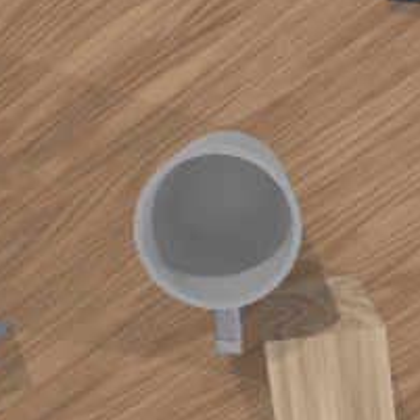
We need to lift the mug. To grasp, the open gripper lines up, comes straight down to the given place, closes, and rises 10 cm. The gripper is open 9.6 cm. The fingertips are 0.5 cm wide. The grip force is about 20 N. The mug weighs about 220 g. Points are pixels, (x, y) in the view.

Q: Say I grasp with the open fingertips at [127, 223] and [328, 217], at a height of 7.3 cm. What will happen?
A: It's held firmly, and lifts cleanly.
